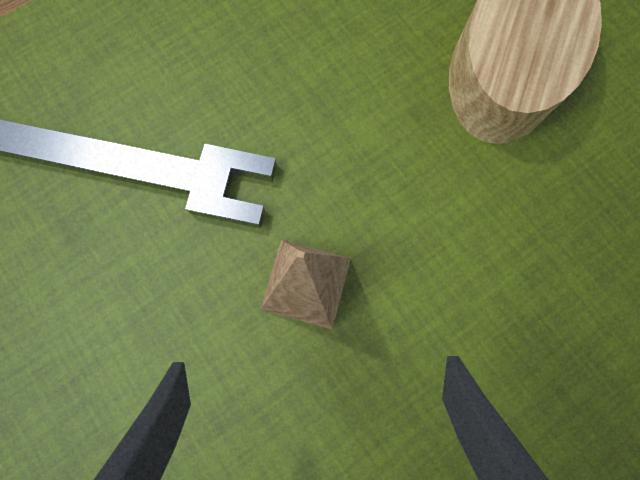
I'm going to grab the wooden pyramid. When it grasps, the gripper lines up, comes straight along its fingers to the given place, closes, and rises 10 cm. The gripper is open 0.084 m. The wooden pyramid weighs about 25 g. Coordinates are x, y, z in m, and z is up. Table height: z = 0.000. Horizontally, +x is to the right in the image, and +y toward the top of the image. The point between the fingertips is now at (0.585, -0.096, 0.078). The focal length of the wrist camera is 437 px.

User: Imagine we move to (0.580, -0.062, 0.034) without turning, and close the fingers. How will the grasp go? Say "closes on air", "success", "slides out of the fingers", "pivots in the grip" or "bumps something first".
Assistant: success

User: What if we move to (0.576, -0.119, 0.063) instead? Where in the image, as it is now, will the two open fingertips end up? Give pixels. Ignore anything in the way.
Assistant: (170, 447) and (411, 441)

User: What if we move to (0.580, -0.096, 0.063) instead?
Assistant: (186, 380) and (419, 375)

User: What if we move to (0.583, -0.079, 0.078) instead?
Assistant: (184, 331) and (434, 326)

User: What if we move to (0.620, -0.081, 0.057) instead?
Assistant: (297, 336) and (515, 332)

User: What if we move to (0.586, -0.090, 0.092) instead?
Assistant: (178, 366) and (459, 359)

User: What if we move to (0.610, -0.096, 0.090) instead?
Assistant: (260, 388) and (538, 382)
